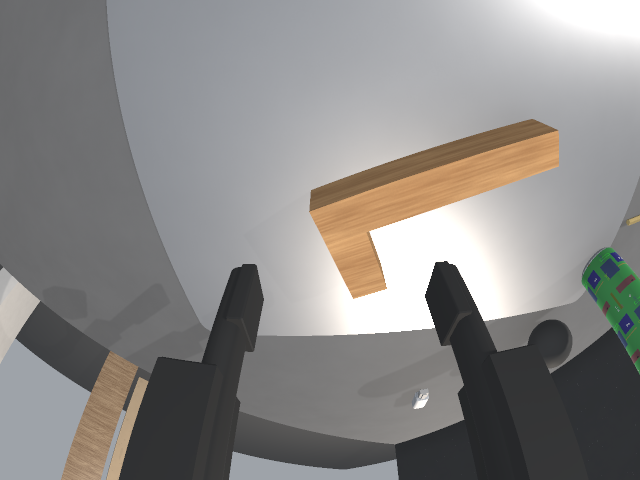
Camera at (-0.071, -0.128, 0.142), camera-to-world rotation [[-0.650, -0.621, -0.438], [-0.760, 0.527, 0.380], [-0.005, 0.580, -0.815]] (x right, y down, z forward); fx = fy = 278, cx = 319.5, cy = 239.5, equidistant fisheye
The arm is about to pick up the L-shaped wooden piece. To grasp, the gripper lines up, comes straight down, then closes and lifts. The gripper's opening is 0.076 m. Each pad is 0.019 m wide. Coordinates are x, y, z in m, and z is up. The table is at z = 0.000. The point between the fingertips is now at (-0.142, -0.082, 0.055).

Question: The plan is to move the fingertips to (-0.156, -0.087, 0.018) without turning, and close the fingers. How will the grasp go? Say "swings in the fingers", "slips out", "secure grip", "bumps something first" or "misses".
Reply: secure grip

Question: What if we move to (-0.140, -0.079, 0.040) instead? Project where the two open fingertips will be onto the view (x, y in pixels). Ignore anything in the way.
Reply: (258, 261) and (412, 259)

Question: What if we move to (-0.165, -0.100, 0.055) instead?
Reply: (324, 292) and (476, 285)

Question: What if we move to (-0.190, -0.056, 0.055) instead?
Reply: (293, 348) and (422, 342)

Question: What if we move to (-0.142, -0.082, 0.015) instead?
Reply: (273, 231) and (408, 230)

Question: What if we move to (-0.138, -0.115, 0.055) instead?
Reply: (309, 235) and (488, 234)

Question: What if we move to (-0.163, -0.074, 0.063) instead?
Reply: (278, 325) and (434, 320)
